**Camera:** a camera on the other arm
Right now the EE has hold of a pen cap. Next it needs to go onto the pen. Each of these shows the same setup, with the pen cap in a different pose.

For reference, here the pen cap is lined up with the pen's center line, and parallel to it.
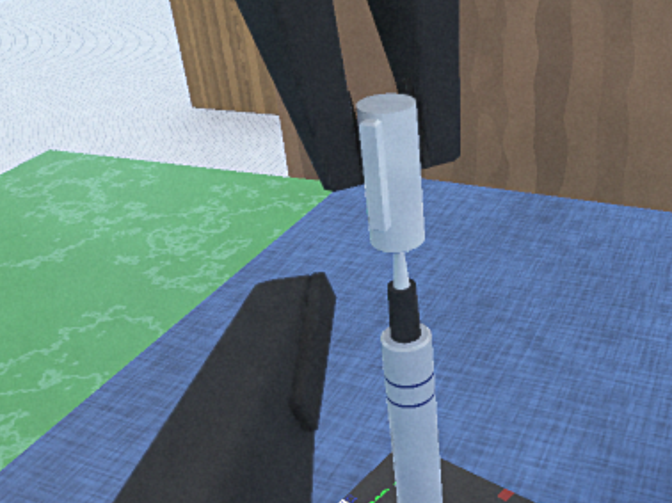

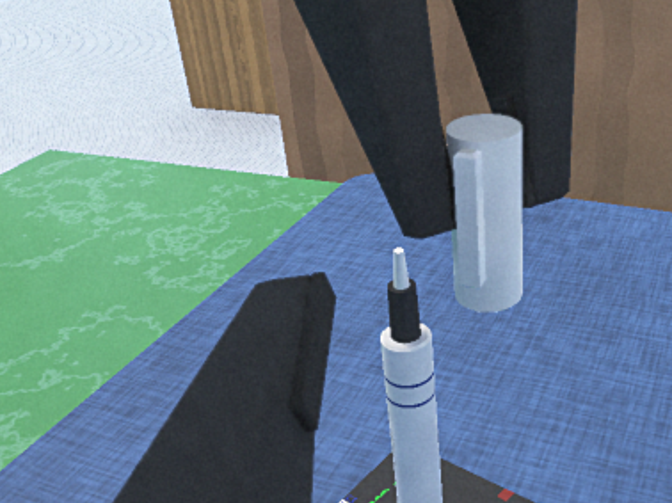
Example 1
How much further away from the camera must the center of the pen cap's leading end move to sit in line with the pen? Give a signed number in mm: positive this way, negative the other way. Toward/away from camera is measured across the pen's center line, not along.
+31.1
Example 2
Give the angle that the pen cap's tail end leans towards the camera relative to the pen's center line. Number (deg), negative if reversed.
0
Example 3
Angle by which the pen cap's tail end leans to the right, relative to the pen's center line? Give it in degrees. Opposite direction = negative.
0
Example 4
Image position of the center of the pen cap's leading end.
(488, 294)

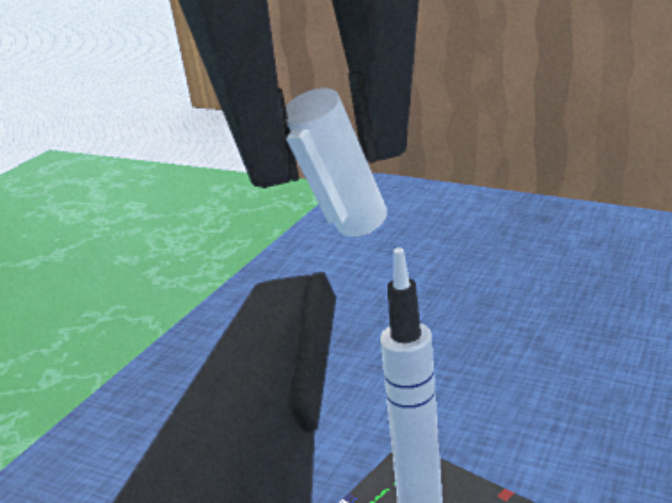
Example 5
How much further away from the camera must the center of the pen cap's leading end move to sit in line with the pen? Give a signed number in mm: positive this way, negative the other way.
-7.3
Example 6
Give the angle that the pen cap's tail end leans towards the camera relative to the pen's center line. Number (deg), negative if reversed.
+12
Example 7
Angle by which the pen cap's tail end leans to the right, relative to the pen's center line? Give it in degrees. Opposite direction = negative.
-14
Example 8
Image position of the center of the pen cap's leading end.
(362, 219)

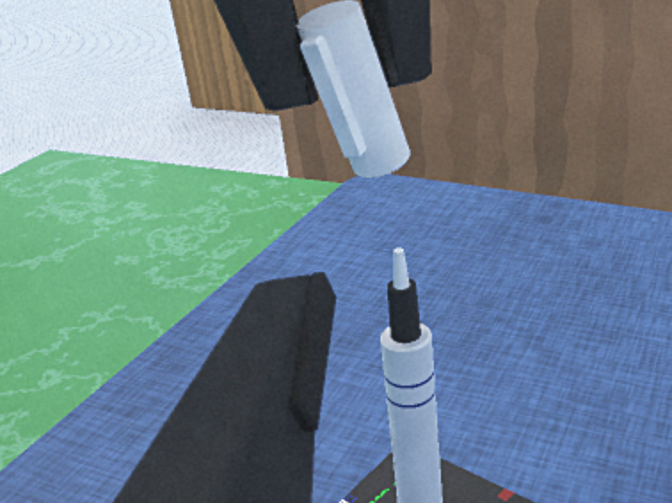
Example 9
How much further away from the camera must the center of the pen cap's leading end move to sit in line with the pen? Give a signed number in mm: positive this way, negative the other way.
+4.1
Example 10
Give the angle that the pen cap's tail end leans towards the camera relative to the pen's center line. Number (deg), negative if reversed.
+6
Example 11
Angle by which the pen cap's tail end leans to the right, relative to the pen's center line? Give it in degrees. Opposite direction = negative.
-13
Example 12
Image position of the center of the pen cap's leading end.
(382, 161)

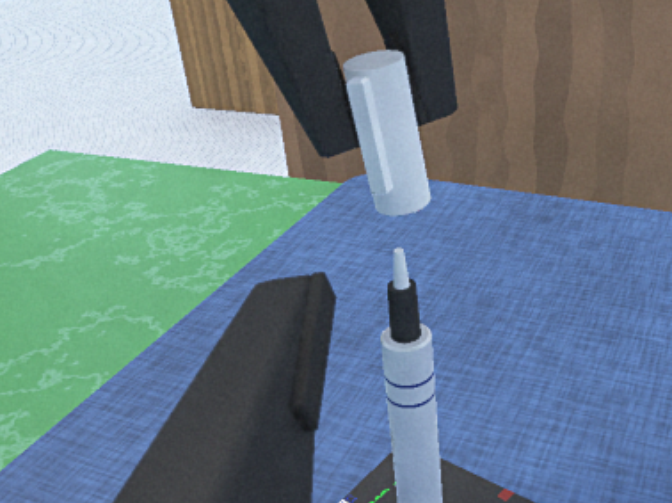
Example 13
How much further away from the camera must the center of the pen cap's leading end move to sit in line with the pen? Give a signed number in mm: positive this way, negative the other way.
+0.8
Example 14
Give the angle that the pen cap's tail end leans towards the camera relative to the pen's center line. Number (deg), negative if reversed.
0
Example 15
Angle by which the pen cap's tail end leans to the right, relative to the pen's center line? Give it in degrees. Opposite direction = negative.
-7
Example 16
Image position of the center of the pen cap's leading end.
(403, 203)

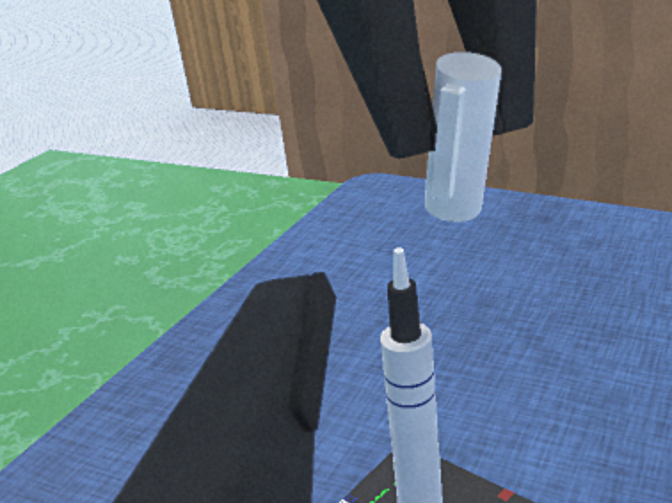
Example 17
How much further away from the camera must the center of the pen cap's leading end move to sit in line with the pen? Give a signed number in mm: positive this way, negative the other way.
+5.0
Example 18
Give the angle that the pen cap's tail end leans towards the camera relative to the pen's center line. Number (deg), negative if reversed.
+9
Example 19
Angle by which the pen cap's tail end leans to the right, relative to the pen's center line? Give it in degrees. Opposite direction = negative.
+7
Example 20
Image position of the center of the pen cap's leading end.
(452, 205)
